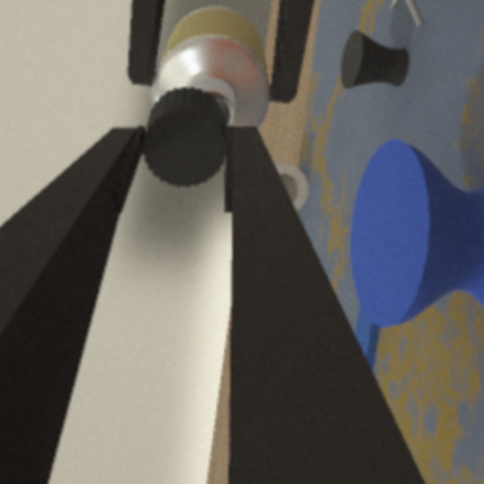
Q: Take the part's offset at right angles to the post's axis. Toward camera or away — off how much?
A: 1 mm away from the camera.

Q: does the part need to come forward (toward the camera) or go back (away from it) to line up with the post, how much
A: forward, 1 mm

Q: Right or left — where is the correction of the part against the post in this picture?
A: Right
